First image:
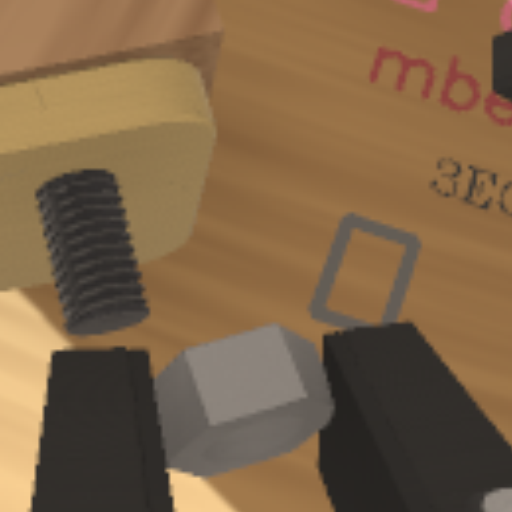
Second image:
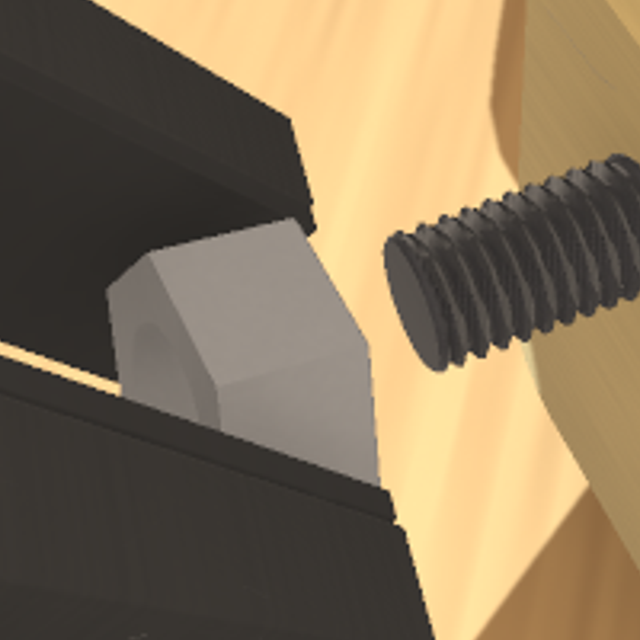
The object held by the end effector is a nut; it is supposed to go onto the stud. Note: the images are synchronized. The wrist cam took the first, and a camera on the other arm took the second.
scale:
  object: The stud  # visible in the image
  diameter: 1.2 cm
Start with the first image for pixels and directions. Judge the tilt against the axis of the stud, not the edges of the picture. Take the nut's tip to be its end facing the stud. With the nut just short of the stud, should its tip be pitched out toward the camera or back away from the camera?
Out toward the camera

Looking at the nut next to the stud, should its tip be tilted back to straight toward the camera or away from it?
Its tip should be tilted back toward the camera.

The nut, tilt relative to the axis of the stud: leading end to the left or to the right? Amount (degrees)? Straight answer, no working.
4° left

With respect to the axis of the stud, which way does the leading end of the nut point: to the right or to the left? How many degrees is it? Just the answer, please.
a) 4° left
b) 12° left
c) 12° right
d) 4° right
a

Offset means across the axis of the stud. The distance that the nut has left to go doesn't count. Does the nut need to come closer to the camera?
No.

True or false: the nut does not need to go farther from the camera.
False

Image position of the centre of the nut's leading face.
(226, 367)

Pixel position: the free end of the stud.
(108, 323)

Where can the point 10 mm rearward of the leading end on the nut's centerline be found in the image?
(253, 438)

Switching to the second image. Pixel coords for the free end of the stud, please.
(410, 306)

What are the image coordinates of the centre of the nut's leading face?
(311, 373)

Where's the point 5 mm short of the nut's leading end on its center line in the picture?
(242, 392)

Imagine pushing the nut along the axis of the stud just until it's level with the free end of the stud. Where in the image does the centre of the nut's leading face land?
(474, 311)

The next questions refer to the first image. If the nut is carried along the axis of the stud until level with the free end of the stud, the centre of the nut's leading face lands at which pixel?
(201, 277)
